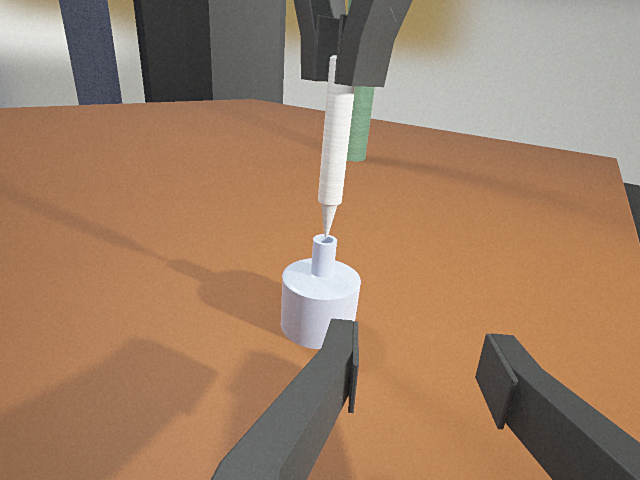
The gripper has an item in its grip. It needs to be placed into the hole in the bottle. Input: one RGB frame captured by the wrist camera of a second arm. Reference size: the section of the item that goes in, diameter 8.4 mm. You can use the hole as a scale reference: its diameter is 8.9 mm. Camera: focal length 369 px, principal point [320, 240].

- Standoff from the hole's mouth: 0.0026 m
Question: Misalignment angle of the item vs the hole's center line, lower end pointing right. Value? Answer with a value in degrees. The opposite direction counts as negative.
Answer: 0
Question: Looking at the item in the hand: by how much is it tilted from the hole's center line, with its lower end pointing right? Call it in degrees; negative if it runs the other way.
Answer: 0
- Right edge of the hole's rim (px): [333, 240]
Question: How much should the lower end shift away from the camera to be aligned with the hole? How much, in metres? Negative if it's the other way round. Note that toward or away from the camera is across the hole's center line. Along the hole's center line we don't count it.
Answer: +0.0015
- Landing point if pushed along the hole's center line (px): [325, 240]
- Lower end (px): [326, 236]
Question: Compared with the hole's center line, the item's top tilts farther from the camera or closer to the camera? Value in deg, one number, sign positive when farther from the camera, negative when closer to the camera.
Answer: 0
